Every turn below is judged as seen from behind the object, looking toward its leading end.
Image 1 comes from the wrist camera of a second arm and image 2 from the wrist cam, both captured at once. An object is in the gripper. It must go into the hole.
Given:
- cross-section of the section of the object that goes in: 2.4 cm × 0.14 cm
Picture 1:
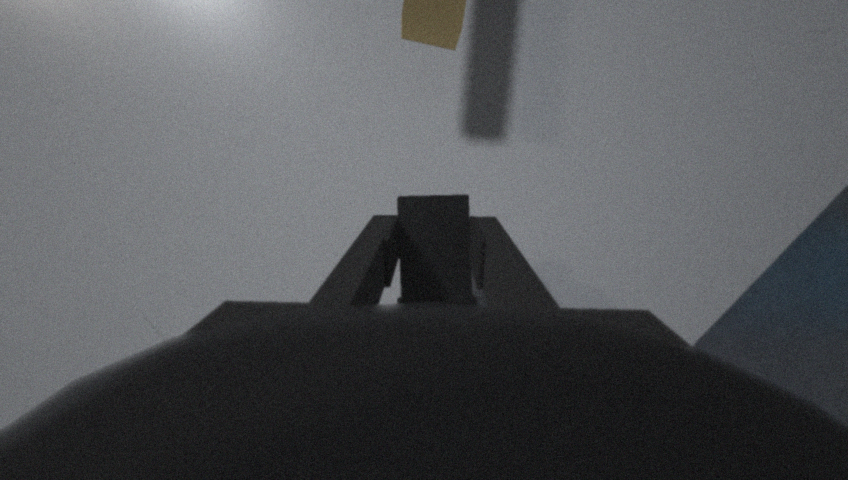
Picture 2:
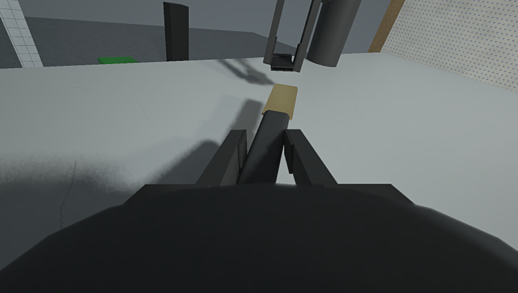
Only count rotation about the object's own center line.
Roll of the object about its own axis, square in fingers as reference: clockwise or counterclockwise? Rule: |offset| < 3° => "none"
Clockwise
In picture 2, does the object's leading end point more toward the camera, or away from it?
Away
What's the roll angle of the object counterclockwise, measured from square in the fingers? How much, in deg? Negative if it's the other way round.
-6
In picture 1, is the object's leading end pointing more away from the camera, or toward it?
Toward
